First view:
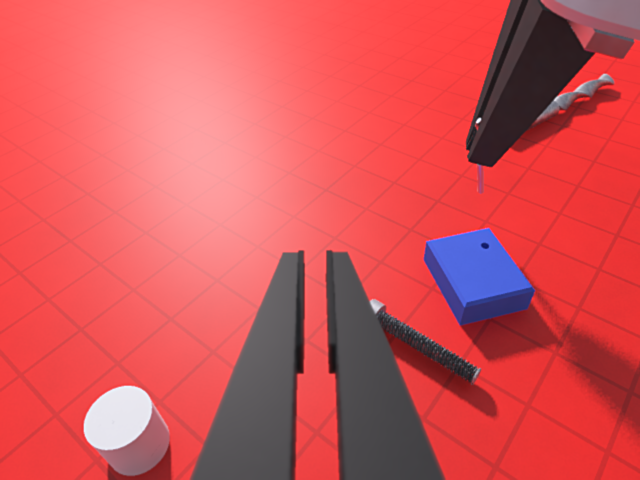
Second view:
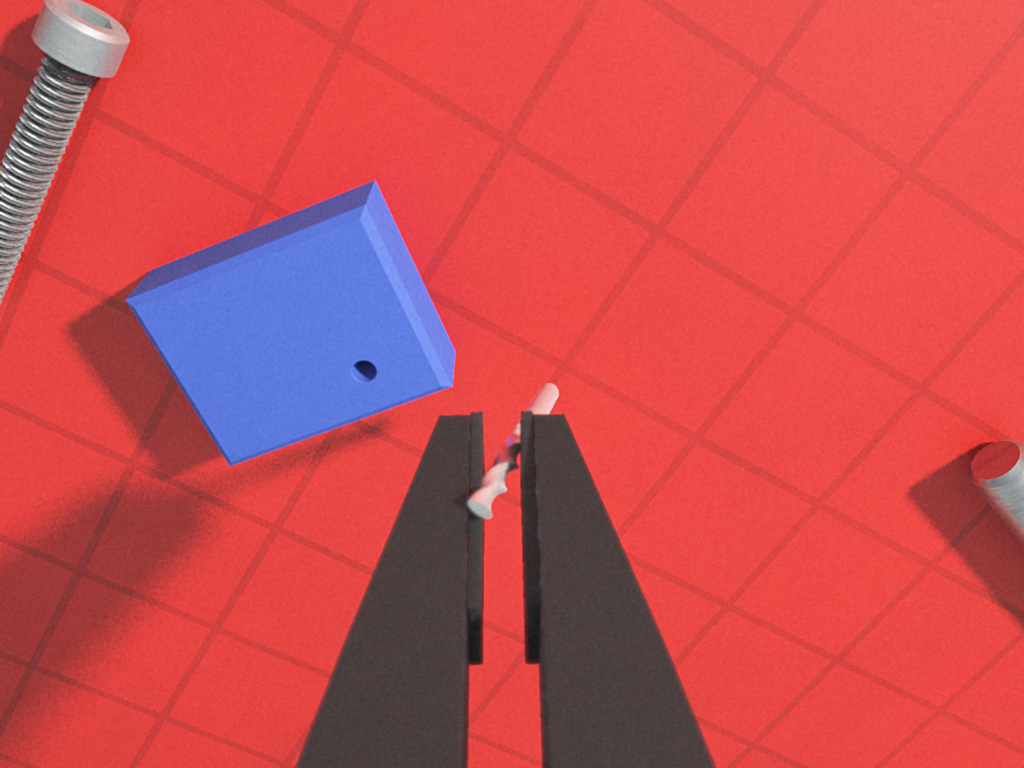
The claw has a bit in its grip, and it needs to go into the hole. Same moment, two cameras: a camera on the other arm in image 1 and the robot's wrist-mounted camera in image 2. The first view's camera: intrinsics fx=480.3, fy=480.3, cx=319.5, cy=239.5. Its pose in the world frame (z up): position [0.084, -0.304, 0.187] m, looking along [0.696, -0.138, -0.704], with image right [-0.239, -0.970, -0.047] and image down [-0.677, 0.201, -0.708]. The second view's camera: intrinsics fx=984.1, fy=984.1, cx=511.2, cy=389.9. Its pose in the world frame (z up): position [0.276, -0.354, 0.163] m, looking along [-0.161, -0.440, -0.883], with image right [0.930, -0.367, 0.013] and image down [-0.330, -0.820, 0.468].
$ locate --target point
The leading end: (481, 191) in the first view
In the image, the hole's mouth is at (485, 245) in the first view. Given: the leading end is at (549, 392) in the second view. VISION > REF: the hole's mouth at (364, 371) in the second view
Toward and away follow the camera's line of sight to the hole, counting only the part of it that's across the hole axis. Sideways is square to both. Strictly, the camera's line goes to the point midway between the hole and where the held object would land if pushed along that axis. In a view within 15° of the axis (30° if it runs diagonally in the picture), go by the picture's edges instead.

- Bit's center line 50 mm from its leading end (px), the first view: (478, 120)
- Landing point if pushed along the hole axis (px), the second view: (546, 366)
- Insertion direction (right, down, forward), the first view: [0.05, 0.71, 0.70]
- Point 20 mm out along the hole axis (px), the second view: (348, 431)
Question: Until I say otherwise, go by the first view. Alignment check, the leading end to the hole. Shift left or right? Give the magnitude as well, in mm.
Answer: Right, 8.6 mm
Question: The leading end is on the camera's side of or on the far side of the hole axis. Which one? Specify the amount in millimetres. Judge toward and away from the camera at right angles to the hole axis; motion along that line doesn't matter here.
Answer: Far side, 29.4 mm
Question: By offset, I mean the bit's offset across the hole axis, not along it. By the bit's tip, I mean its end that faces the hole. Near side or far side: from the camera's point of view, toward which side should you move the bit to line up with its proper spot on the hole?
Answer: Near side
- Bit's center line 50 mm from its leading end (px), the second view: (480, 509)
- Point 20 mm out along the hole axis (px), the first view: (493, 215)
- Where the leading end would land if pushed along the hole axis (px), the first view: (477, 205)
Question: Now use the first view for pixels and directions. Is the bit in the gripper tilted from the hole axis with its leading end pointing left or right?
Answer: Right
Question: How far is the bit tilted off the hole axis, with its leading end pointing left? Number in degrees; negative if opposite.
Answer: -9
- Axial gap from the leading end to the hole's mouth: 9.1 mm
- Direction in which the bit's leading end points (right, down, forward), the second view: [0.19, -0.26, 0.95]
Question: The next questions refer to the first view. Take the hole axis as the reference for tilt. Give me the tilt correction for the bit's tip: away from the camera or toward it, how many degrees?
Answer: Toward the camera, 15°
